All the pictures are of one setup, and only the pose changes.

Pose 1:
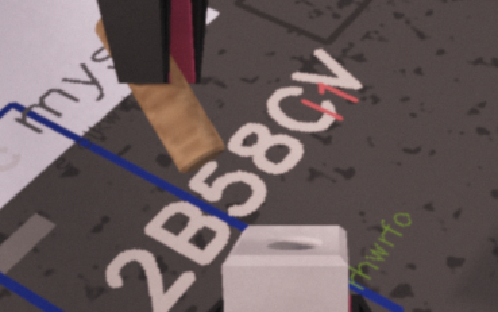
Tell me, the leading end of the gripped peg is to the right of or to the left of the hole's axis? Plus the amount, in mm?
18.6 mm left
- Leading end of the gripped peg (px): (204, 161)
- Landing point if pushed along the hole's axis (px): (208, 237)
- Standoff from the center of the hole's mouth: 17.1 mm

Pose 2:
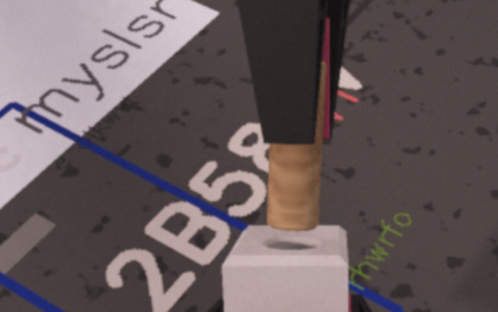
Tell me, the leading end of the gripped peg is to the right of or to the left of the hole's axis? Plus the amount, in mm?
0.1 mm right
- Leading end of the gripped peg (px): (292, 226)
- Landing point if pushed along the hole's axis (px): (292, 240)
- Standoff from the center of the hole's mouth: 3.1 mm

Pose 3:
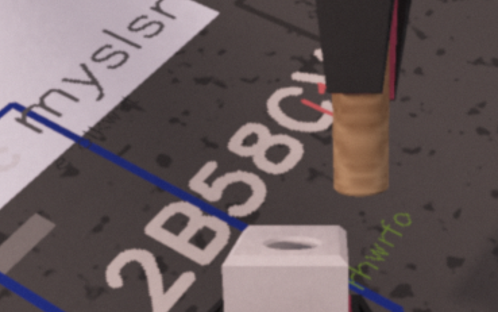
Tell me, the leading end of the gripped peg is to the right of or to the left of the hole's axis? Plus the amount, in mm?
14.8 mm right
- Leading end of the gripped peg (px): (361, 190)
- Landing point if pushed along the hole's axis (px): (360, 246)
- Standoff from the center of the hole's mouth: 12.2 mm

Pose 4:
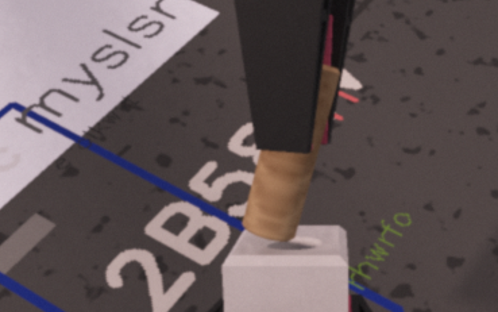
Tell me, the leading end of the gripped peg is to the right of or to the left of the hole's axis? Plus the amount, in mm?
5.2 mm left
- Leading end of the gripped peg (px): (268, 232)
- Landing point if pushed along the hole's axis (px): (268, 249)
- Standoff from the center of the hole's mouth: 3.7 mm

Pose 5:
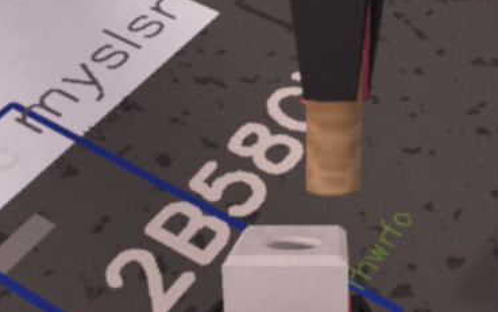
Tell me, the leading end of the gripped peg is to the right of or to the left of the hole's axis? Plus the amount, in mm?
8.9 mm right
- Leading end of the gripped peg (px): (333, 191)
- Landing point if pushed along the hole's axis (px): (333, 245)
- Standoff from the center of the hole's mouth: 11.5 mm

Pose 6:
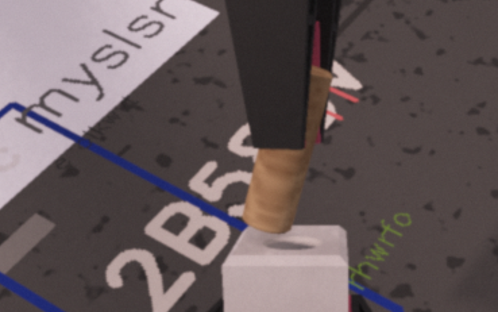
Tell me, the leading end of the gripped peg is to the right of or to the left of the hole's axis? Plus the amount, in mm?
5.8 mm left
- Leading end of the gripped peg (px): (266, 224)
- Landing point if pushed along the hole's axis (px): (266, 238)
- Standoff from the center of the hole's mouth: 3.2 mm

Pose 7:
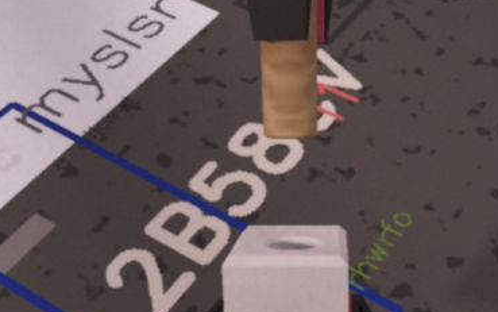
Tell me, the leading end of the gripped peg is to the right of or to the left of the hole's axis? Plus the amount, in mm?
0.0 mm
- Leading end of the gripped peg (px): (290, 137)
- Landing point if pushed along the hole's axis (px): (292, 243)
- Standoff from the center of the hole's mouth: 22.6 mm

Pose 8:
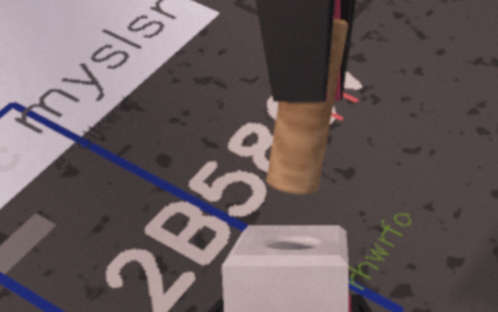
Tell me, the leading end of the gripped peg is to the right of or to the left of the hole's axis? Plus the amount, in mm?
0.0 mm
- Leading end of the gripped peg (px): (291, 187)
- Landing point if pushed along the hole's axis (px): (292, 240)
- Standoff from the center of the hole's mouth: 11.8 mm
